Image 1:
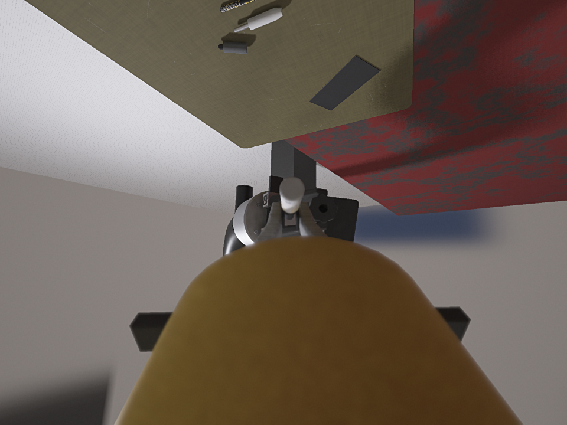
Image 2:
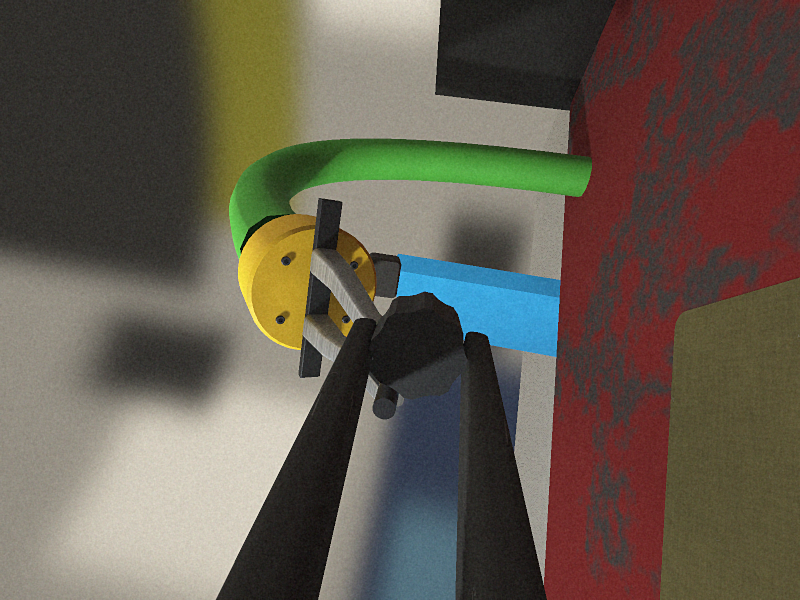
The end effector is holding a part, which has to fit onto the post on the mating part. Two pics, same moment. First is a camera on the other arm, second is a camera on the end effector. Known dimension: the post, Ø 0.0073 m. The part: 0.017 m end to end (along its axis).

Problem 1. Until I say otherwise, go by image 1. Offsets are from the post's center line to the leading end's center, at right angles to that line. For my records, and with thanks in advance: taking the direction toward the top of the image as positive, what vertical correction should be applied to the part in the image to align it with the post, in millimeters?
-6.4 mm

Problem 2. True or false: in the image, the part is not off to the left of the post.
True
